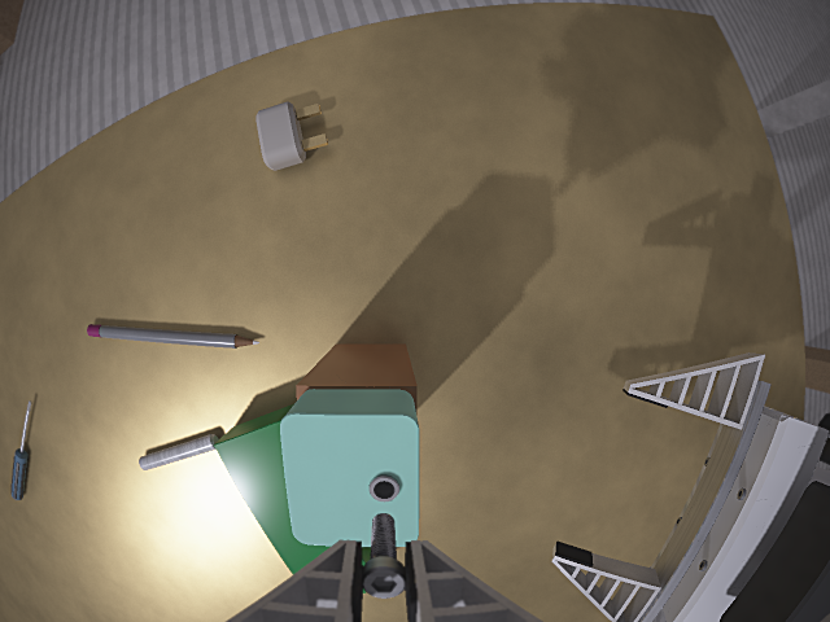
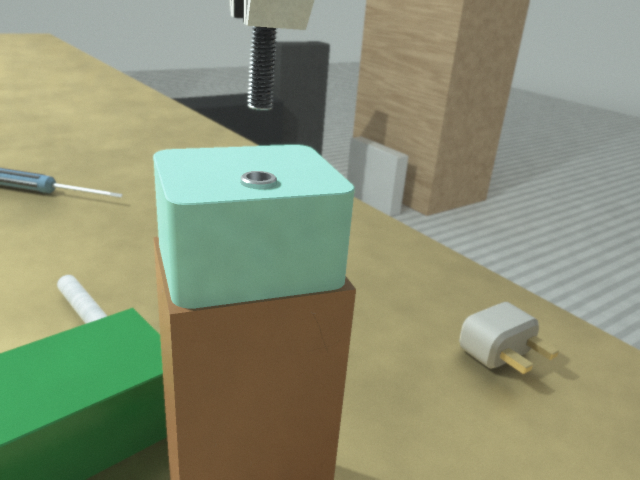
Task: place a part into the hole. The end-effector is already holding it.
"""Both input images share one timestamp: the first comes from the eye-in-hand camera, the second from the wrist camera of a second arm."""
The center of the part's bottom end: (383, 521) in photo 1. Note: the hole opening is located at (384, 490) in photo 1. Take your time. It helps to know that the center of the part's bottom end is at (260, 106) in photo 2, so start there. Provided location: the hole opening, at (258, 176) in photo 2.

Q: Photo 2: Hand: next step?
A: It's lined up and straight, so guide it straight in.
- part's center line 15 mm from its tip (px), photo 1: (383, 554)
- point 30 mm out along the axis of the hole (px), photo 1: (383, 549)
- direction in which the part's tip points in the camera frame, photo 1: [-0.07, -0.03, 1.00]
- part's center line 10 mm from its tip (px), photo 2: (262, 63)
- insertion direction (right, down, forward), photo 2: [-0.07, 0.89, 0.44]
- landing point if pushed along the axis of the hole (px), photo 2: (258, 176)
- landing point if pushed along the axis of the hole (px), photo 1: (384, 490)
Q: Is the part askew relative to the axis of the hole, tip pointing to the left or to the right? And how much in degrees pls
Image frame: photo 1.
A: 0.7° left
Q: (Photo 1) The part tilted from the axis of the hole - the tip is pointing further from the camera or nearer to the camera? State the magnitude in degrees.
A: 1.9° further
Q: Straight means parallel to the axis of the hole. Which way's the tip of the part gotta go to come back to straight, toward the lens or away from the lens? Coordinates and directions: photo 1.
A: Toward
